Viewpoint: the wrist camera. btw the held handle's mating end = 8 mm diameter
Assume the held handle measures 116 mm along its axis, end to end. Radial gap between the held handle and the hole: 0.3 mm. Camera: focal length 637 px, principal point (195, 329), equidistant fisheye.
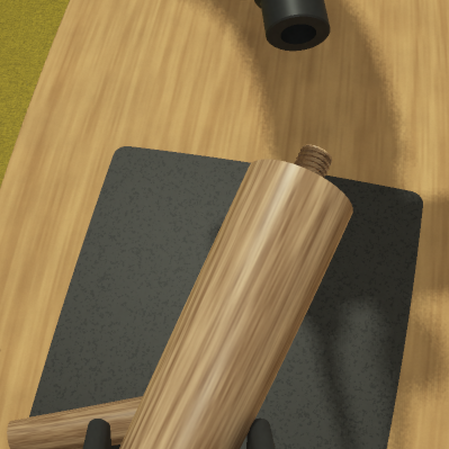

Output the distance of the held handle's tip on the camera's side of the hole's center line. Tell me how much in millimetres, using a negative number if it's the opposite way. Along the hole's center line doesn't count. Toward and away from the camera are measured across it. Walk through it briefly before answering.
Tip at (317, 153), hole at (298, 34)
Gap along the axis ≈ 28.6 mm
Pushed straight in, it lands at (300, 51)
Its miss has a component of 16.9 px away from the camera
Scale that way ≈ 2.21 px/mm
Offset = 16.9 / 2.21 = 7.6 mm
So: -7.6

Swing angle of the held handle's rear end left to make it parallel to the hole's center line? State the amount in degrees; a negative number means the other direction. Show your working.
Tip at (317, 153)
50 mm back along its center line: (226, 349)
If it were straight, that would be at (344, 370)
The difference has a component of 114.0 px left
At about 4.66 px/mm, that's 114.0 / 4.66 = 24.5 mm
Its rear end leans asin(24.5 / 50) = 29° that way, so its tip points right
So: -29

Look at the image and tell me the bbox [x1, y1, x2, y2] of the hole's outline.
[280, 24, 316, 44]

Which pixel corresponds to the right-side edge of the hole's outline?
(316, 31)

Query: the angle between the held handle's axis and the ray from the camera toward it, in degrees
64 deg

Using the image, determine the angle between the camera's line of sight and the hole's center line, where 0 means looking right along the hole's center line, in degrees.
56 deg

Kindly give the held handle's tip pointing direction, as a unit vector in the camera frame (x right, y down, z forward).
[0.43, -0.90, 0.12]
